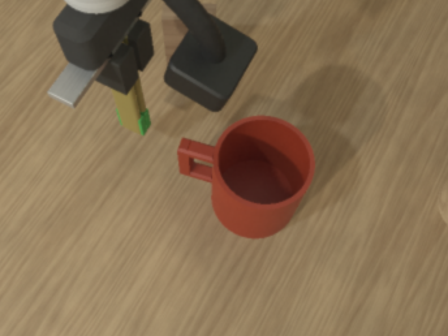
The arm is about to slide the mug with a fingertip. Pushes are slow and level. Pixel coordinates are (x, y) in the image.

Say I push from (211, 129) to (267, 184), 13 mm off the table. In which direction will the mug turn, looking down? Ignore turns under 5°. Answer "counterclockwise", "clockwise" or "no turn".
clockwise
